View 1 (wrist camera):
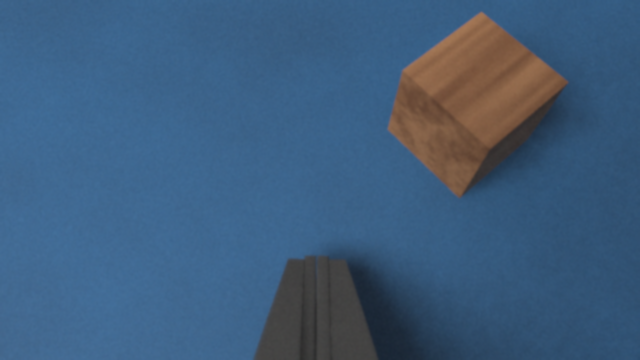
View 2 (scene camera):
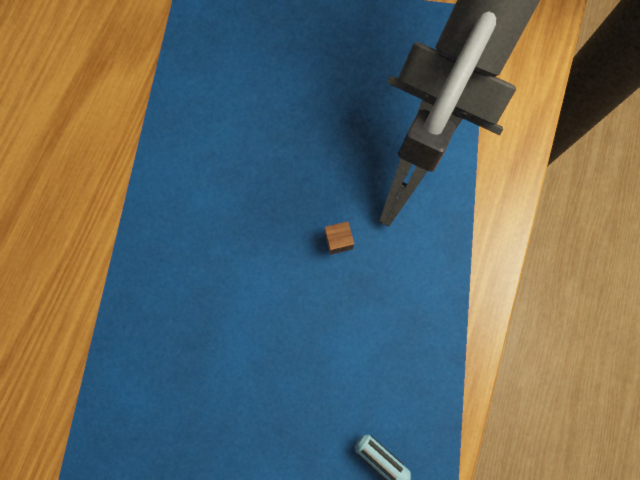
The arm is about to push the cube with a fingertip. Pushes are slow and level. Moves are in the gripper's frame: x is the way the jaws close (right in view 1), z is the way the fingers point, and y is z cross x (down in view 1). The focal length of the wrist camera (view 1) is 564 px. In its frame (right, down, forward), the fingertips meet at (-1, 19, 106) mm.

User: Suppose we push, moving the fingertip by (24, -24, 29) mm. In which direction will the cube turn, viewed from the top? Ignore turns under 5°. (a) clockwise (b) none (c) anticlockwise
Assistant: a

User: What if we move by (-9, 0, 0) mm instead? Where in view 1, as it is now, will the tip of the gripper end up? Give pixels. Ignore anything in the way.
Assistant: (269, 280)

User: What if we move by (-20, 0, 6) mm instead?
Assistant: (216, 261)
